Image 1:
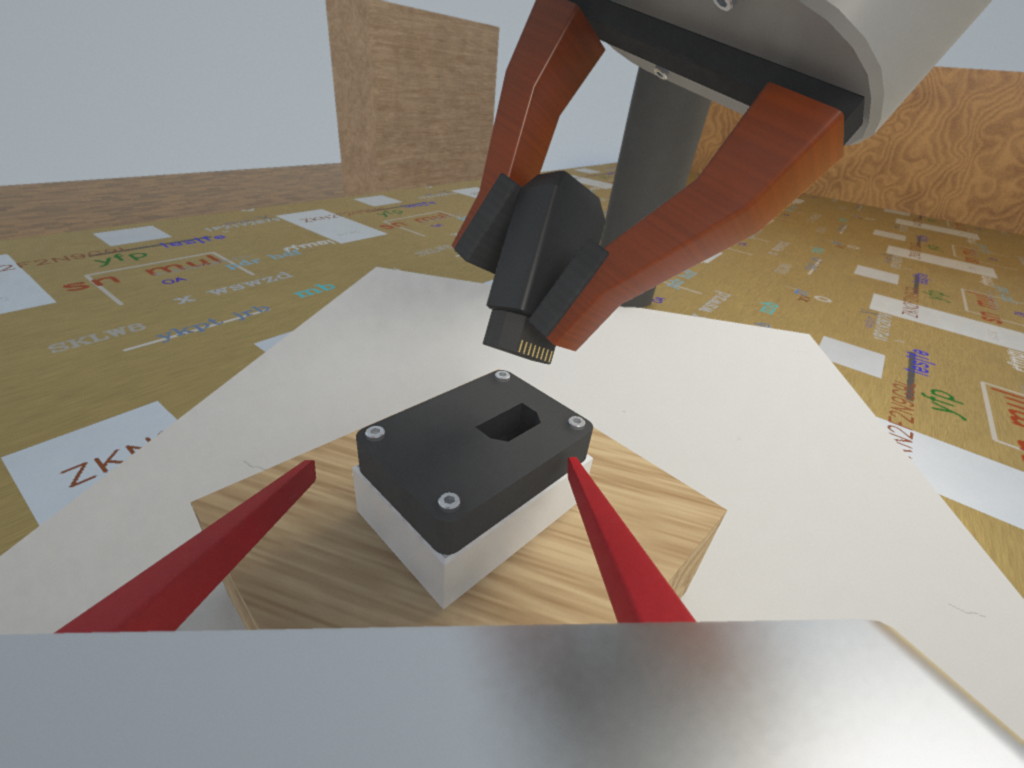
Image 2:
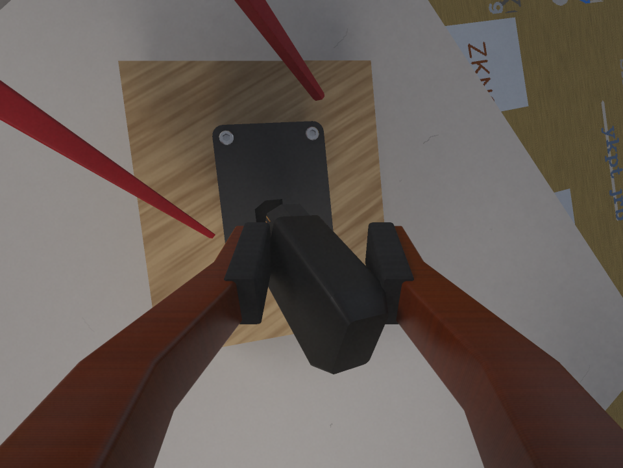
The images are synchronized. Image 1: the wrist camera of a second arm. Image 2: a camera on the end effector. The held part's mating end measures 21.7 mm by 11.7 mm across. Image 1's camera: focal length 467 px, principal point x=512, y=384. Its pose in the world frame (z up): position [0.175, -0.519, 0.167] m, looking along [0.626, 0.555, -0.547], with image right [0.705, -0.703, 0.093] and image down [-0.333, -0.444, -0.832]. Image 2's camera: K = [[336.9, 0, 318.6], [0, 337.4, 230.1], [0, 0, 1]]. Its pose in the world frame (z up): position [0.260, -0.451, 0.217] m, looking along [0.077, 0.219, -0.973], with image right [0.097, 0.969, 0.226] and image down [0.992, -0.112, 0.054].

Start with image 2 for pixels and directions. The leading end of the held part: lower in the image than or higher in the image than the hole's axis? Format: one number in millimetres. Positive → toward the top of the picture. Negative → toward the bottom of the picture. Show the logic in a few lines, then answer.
Tip at x=279, y=231, hole at x=270, y=225
Gap along the axis ≈ 25.1 mm
Pushed straight in, it lands at x=272, y=227
Its miss has a component of 2.0 px toward the bottom of the picture
Scale that way ≈ 2.34 px/mm
Offset = 2.0 / 2.34 = 0.9 mm
Answer: -0.9
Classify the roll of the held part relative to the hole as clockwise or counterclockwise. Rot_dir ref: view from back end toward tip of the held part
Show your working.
Across its tip, its midline runs from x=263, y=232 to x=293, y=230
Matched to the hole, that would run from x=263, y=234 to x=294, y=228
So it's rolled about 8° clockwise
Answer: Clockwise
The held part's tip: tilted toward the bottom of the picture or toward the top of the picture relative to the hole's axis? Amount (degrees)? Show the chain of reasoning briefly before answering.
Tip at x=279, y=231
50 mm back along its center line: x=353, y=336
If it were straight, that would be at x=305, y=244
The difference has a component of 103.2 px toward the bottom of the picture
At about 4.3 px/mm, that's 103.2 / 4.3 = 24.0 mm
Its back end leans asin(24.0 / 50) = 29° that way, so its tip points toward the top of the picture
Answer: Up, 29°
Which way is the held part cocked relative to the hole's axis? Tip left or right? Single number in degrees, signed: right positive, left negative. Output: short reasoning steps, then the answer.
Tip at x=279, y=231
50 mm back along its center line: x=353, y=336
If it were straight, that would be at x=305, y=244
The difference has a component of 58.1 px right
At about 4.2 px/mm, that's 58.1 / 4.2 = 13.8 mm
Its back end leans asin(13.8 / 50) = 16° that way, so its tip points left
Answer: -16
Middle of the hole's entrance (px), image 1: x=512, y=423
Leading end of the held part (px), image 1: x=520, y=355
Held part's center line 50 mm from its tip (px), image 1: x=566, y=196
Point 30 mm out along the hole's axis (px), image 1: x=521, y=343
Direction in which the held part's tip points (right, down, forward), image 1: [-0.27, 0.96, 0.01]
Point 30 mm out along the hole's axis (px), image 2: x=278, y=229
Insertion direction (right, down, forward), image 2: [-0.23, -0.05, 0.97]
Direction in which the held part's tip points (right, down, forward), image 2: [-0.46, -0.52, 0.72]
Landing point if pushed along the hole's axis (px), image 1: x=512, y=421
